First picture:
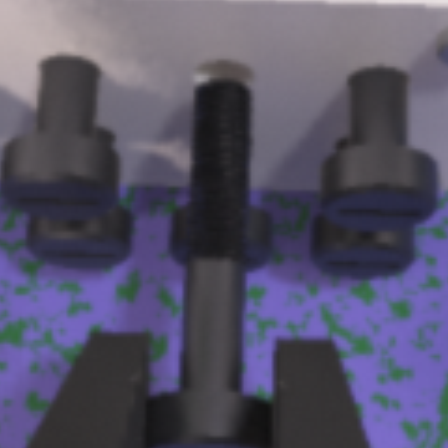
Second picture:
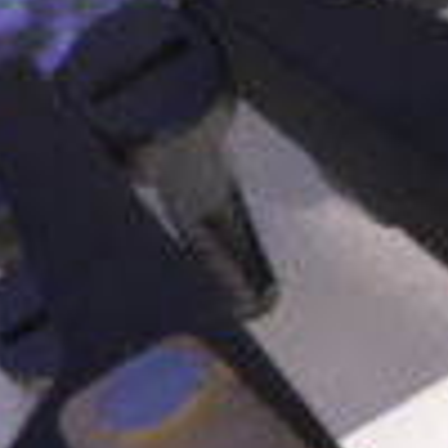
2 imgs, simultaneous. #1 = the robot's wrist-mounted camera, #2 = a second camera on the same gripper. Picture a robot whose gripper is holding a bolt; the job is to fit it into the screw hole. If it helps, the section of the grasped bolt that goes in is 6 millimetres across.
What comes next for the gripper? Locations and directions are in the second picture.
It's lined up and straight, so slide it straight in.
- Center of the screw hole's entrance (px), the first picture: (224, 75)
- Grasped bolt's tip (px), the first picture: (223, 91)
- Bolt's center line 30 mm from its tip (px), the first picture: (210, 389)
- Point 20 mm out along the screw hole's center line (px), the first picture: (216, 267)
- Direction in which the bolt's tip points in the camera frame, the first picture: [0.03, -0.94, 0.33]
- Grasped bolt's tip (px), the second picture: (239, 278)
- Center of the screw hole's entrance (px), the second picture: (242, 286)
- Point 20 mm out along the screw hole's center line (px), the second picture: (192, 183)
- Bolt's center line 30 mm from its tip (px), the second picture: (158, 109)
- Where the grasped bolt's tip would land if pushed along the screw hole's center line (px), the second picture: (243, 286)
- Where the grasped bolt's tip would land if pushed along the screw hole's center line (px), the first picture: (224, 75)
